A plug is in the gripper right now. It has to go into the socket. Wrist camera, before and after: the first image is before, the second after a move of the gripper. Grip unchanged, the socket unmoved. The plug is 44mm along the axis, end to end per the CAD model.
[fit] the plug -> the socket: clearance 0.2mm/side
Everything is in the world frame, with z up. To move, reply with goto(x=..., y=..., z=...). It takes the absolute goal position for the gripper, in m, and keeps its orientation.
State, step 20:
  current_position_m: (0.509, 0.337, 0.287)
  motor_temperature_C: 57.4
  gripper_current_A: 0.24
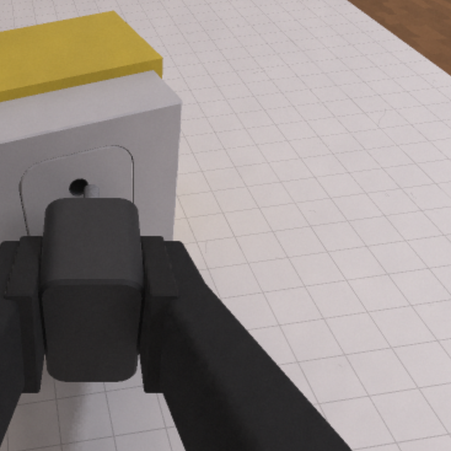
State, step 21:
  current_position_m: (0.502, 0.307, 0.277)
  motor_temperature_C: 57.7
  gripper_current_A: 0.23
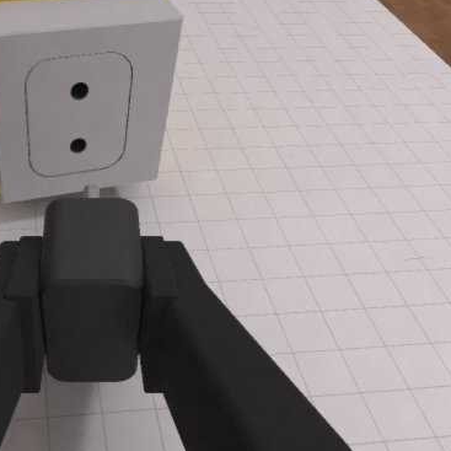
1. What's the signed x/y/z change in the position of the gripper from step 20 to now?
(-0.007, -0.030, -0.010)
